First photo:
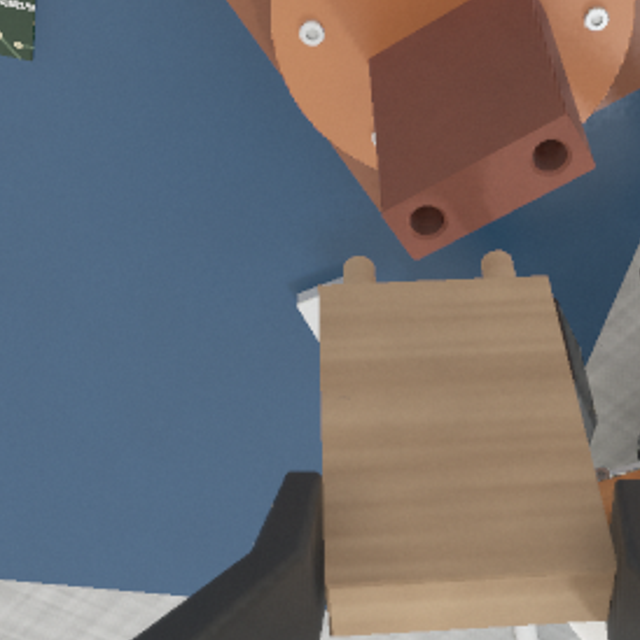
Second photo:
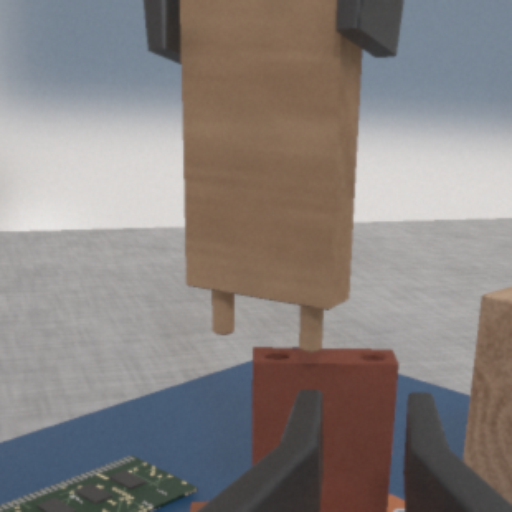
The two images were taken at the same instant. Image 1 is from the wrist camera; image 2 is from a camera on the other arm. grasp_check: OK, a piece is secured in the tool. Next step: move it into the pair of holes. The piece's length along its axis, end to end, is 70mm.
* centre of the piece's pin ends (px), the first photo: (427, 263)
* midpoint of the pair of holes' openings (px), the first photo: (487, 190)
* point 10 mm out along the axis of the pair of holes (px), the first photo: (494, 226)
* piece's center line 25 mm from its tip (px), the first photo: (440, 364)
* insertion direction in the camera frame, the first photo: [-0.08, -0.71, 0.69]
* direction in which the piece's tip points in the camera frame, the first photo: [-0.08, -0.71, 0.69]
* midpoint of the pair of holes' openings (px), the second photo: (324, 355)
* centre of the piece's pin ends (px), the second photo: (265, 340)
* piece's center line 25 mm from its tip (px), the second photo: (267, 228)
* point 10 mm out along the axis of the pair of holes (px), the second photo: (326, 313)
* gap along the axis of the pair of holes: 4.6 mm
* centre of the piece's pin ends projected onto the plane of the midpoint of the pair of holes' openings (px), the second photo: (265, 360)
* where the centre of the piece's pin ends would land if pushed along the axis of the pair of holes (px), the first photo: (425, 247)
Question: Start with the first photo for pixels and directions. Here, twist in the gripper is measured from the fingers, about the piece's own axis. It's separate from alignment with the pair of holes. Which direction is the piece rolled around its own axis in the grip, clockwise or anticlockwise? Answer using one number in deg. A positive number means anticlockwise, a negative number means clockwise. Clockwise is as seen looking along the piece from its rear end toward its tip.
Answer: -0.7
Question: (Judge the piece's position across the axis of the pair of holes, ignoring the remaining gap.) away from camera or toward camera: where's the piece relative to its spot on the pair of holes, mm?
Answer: away from camera, 8.6 mm
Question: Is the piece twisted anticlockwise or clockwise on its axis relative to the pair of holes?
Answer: clockwise
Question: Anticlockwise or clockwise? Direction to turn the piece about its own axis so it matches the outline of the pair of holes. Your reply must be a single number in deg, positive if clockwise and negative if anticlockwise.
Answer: -30.1
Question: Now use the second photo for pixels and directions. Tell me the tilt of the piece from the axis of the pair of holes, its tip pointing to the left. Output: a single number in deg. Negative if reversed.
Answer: 0.0
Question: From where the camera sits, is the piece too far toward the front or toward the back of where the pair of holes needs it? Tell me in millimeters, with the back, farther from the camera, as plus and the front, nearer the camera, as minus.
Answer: -4.7 mm
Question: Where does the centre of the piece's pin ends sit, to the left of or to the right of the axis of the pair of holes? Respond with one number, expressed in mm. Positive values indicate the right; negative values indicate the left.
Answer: -13.4
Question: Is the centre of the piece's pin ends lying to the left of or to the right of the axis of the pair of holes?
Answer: left
